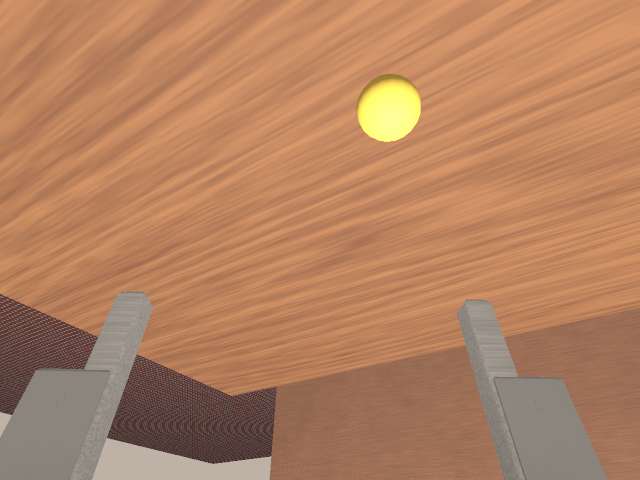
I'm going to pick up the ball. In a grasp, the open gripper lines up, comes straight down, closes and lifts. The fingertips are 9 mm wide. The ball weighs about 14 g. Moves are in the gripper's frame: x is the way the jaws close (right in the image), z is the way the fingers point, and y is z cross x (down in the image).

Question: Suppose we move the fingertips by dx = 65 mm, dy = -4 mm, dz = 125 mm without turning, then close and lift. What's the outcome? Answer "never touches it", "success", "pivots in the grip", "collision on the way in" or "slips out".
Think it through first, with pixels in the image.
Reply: Open fingertips: (339, 102) and (517, 109)
Their height above the table: 18 mm
Way in: clear.
The fingers overlap it by 17 mm from their tips.
Width at the pads: 34 mm
Once gripped, the pads press on it about 10° from head-on.
Weight: about 14 g
Center of mass: (388, 108), 3 mm horizontally from the middle of where it's gripped
The pads can hold that.
Answer: success

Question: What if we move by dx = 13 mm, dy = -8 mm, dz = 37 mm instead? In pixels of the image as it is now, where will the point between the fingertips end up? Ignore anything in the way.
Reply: (345, 205)

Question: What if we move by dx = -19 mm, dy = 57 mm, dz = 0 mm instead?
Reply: (263, 368)

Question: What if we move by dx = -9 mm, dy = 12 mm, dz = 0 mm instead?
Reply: (280, 318)

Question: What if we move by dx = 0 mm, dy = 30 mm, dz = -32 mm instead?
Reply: (303, 433)

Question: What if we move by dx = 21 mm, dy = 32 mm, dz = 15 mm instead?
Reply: (357, 312)

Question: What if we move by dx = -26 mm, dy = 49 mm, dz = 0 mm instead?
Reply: (243, 360)

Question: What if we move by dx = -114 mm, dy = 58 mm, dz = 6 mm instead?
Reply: (51, 352)

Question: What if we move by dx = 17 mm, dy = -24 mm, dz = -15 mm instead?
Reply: (376, 301)
